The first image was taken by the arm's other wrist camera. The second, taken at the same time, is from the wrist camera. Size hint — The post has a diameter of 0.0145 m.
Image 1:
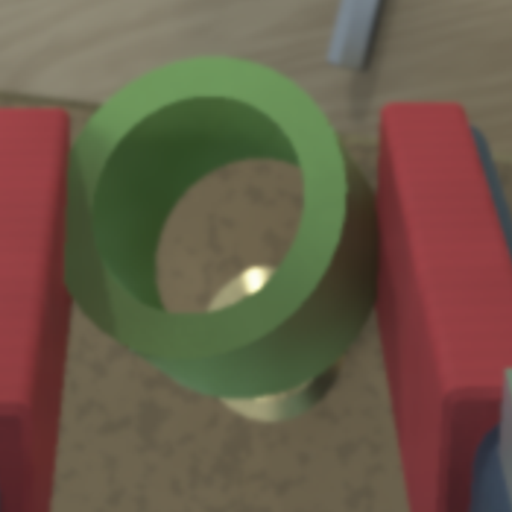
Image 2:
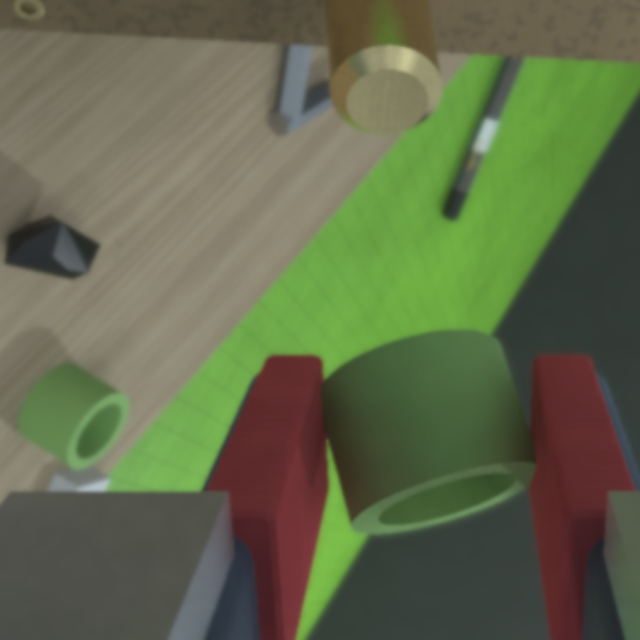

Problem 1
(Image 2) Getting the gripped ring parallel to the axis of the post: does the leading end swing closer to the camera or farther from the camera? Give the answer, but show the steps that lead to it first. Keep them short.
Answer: If it were straight, the gripped ring would be seen about 55° from end-on
It's seen about 70° from end-on
Its tail end leans 70 - 55 = 15° farther from the camera, so its leading end points closer to the camera
=> farther

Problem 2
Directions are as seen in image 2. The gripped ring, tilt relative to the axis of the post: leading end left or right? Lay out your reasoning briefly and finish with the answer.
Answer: Leading end at (409, 372)
10 mm back along its center line: (433, 452)
If it were straight, that would be at (416, 447)
The difference has a component of 16.4 px right
At about 9.06 px/mm, that's 16.4 / 9.06 = 1.8 mm
Its tail end leans asin(1.8 / 10) = 10° that way, so its leading end points left
=> left

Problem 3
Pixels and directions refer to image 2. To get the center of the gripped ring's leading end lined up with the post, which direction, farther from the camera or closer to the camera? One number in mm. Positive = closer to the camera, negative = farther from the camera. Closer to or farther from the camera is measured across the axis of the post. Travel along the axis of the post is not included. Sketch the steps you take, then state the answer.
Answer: Leading end at (409, 372), post at (387, 102)
Gap along the axis ≈ 36.7 mm
Pushed straight on, it lands at (386, 148)
Its miss has a component of 45.9 px farther from the camera
Scale that way ≈ 5.83 px/mm
Offset = 45.9 / 5.83 = 7.9 mm
=> 7.9
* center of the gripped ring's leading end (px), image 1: (251, 256)
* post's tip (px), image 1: (271, 344)
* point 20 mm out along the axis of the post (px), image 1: (258, 352)
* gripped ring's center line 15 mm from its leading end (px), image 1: (199, 203)
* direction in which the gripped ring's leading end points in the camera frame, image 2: [-0.29, -0.90, 0.32]
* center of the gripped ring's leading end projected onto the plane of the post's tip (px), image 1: (275, 260)

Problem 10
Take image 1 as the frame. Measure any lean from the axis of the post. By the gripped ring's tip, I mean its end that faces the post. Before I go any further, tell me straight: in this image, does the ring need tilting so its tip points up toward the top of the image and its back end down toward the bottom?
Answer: Yes
